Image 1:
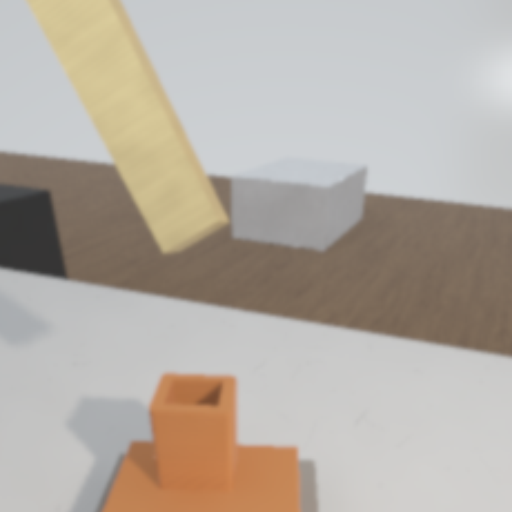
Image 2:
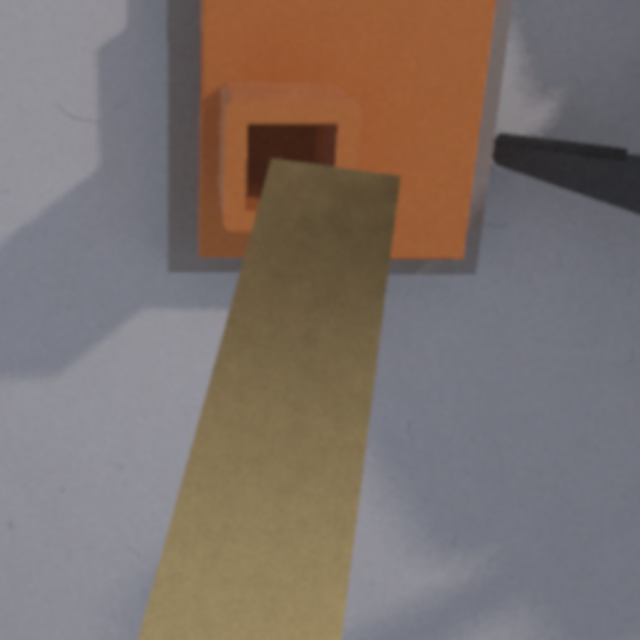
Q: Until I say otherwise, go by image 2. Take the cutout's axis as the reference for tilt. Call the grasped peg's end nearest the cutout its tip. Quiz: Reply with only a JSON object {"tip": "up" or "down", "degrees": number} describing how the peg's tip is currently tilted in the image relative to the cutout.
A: {"tip": "up", "degrees": 29}

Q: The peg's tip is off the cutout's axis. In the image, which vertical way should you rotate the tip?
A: Down

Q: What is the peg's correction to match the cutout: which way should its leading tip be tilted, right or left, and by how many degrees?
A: Left, 14 degrees

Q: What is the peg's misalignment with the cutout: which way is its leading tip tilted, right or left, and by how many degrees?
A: Right, 14 degrees

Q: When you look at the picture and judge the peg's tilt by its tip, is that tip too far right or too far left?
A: The tip is too far right.

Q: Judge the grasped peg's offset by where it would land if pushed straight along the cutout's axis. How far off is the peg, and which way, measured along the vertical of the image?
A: 4.2 mm toward the top
